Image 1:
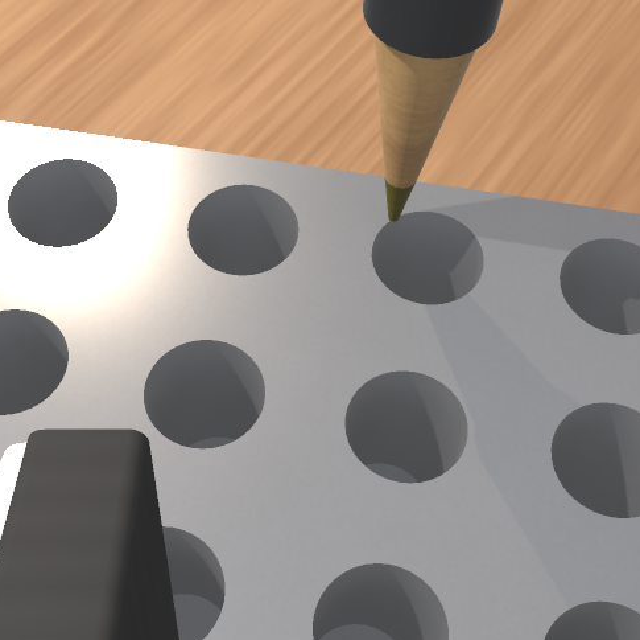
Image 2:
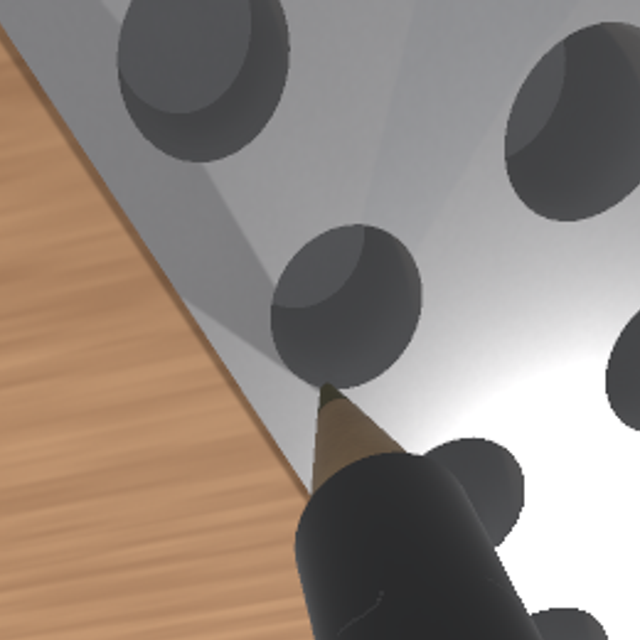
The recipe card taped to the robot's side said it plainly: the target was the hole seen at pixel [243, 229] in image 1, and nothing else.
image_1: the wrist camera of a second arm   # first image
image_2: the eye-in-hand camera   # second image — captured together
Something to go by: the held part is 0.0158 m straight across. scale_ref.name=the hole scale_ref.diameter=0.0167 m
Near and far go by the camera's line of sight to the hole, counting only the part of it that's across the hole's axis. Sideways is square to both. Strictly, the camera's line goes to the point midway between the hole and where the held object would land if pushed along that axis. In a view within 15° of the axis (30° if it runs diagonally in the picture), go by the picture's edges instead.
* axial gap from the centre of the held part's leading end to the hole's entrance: 0.4 mm
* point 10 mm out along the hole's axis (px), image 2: (478, 540)
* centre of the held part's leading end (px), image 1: (393, 217)
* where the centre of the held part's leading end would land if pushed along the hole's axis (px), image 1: (393, 219)
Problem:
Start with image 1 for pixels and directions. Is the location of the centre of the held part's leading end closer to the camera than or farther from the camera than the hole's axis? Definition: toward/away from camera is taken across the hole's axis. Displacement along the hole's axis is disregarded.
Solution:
farther
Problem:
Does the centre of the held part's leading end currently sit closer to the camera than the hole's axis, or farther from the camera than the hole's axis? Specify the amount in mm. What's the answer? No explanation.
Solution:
3.8 mm farther
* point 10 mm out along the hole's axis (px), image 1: (241, 186)
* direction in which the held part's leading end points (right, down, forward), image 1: [-0.02, 0.48, 0.88]
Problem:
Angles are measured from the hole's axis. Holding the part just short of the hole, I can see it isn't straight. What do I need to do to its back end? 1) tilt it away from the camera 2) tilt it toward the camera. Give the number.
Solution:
2
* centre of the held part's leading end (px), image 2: (326, 390)
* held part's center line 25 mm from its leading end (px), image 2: (360, 481)
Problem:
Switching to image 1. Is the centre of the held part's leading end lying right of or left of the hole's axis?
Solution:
right
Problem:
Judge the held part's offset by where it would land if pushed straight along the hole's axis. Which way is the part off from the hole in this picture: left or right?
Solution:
right
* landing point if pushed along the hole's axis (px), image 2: (326, 388)
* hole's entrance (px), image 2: (457, 505)
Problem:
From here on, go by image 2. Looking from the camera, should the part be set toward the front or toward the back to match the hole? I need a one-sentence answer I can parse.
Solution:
It should be set toward the back.
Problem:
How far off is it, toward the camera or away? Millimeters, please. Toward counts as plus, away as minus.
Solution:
+21.9 mm
